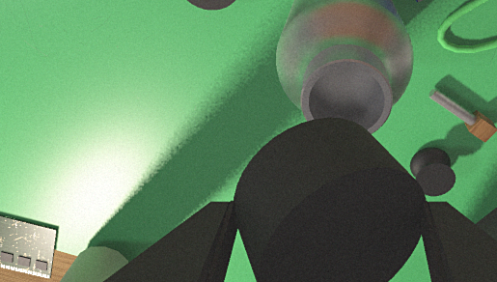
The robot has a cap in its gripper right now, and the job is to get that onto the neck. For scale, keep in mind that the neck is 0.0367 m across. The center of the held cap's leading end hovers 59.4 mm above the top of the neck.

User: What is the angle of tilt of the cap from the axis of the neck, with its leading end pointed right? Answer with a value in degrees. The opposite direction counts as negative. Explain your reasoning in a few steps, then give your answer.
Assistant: Leading end at (312, 186)
20 mm back along its center line: (347, 243)
If it were straight, that would be at (306, 248)
The difference has a component of 40.5 px right
At about 4.65 px/mm, that's 40.5 / 4.65 = 8.7 mm
Its rear end leans asin(8.7 / 20) = 26° that way, so its leading end points left
Answer: -26
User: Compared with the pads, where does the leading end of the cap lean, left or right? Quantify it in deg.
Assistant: left, 26°
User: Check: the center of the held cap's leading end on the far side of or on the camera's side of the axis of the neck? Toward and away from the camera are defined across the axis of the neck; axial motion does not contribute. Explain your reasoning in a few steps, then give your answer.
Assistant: Leading end at (312, 186), neck at (346, 102)
Gap along the axis ≈ 59.4 mm
Pushed straight on, it lands at (320, 85)
Its miss has a component of 16.3 px towards the camera
Scale that way ≈ 2.28 px/mm
Offset = 16.3 / 2.28 = 7.1 mm
Answer: camera's side
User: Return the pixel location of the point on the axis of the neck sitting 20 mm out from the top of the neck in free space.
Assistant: (347, 129)
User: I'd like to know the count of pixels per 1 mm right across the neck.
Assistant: 2.5
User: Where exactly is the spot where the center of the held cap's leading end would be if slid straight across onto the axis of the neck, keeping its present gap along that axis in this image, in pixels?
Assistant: (351, 208)
